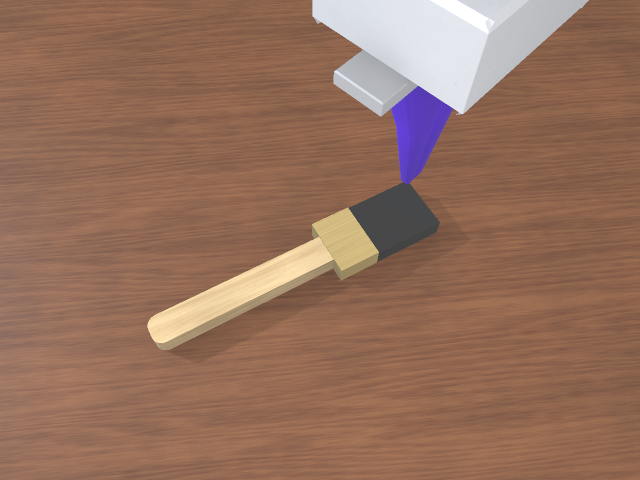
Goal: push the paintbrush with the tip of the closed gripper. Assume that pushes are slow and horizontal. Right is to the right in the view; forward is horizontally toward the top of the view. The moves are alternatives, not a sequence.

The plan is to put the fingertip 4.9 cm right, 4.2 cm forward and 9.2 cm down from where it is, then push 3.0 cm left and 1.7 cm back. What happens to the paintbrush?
It slides along with almost no turn.

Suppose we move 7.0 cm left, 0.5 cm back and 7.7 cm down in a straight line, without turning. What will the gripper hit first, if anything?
Nothing

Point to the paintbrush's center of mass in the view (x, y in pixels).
[317, 256]

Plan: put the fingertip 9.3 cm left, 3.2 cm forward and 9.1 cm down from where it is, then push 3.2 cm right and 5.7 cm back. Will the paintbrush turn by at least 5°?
Yes

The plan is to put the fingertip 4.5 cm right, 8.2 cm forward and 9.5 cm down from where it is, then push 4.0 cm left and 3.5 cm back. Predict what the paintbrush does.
It slides along with almost no turn.

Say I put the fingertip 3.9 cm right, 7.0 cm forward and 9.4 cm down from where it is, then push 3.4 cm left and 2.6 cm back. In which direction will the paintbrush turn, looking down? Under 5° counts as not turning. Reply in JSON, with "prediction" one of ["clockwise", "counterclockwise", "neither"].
{"prediction": "neither"}
